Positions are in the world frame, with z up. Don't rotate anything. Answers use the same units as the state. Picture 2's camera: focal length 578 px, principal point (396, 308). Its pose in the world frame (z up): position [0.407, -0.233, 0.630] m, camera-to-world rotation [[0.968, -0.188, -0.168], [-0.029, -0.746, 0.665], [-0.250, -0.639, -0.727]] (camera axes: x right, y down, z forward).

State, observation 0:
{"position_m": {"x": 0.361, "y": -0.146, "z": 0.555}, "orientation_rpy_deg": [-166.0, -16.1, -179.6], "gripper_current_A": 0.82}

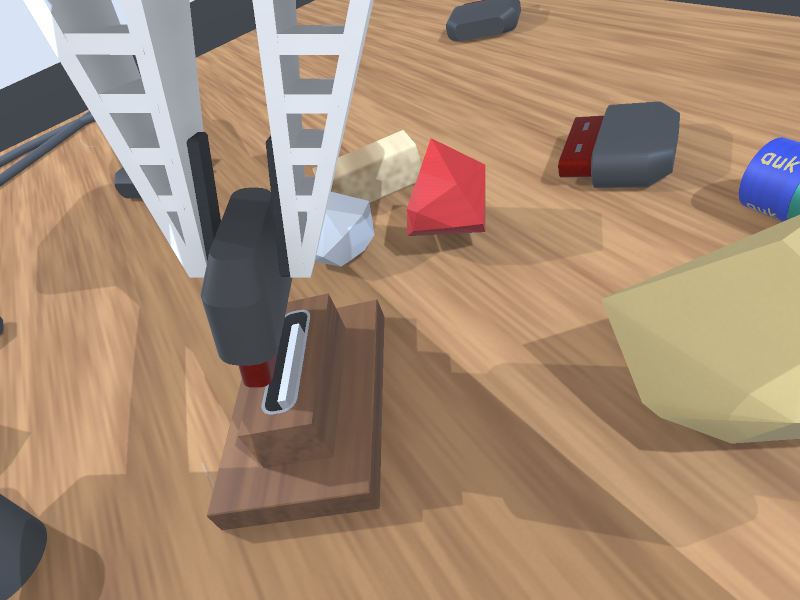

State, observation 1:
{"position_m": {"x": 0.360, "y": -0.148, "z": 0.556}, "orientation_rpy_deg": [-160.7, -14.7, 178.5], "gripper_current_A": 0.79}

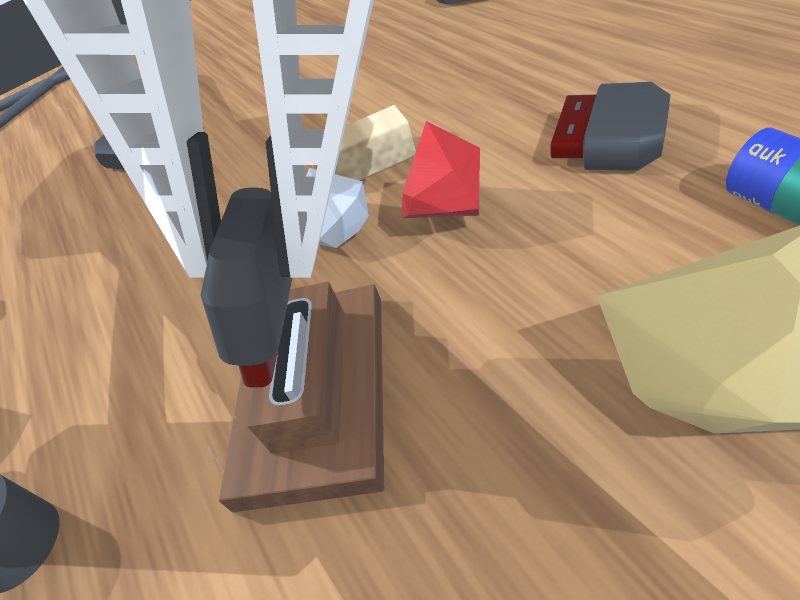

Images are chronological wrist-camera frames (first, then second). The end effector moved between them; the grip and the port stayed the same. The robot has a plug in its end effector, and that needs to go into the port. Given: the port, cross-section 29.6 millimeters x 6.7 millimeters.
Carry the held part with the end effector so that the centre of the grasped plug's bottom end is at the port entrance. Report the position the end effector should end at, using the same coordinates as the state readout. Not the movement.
{"x": 0.363, "y": -0.147, "z": 0.550}

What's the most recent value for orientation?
[-160.7, -14.7, 178.5]

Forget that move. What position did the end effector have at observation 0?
{"x": 0.361, "y": -0.146, "z": 0.555}

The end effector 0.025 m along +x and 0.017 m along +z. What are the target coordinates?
{"x": 0.385, "y": -0.148, "z": 0.573}
